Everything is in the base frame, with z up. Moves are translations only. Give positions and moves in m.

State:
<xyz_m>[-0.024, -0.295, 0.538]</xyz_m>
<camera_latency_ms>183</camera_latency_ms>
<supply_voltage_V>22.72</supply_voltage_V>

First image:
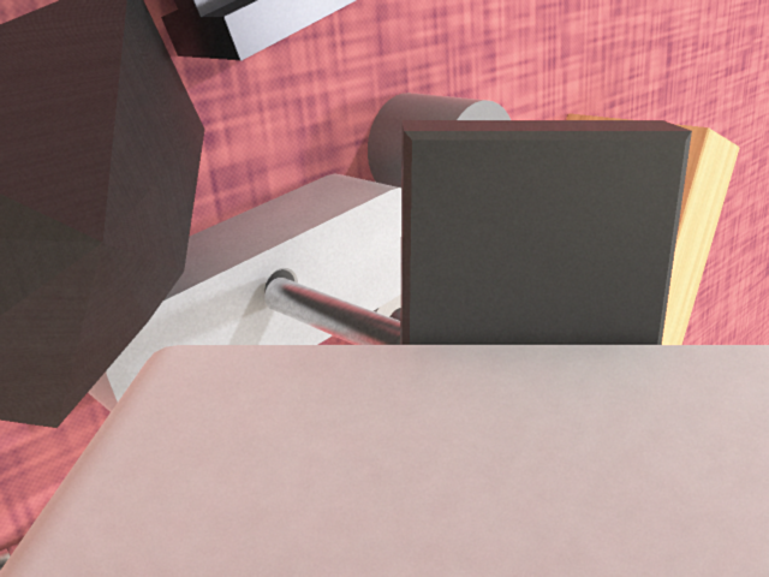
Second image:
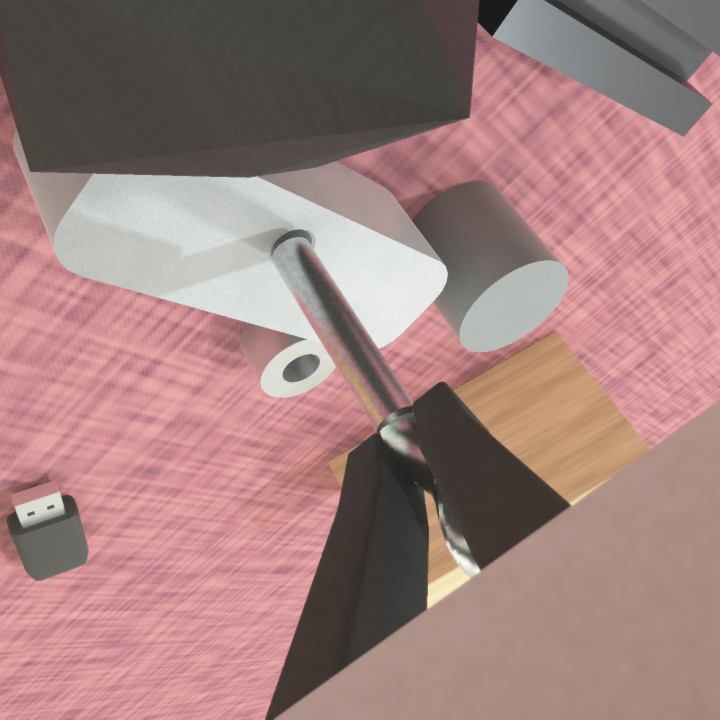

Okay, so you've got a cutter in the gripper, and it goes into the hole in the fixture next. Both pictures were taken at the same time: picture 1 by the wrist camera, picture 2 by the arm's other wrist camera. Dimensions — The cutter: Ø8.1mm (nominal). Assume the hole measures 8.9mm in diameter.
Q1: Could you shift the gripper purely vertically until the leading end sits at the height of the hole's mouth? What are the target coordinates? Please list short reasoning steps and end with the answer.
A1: Now at [-0.024, -0.295, 0.538]
Move by [0.000, 0.000, -0.003]
x: -0.024 + 0.000 = -0.024
y: -0.295 + 0.000 = -0.295
z: 0.538 - 0.003 = 0.535
Answer: [-0.024, -0.295, 0.535]
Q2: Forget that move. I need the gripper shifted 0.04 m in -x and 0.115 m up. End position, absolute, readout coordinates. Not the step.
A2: [-0.064, -0.295, 0.653]
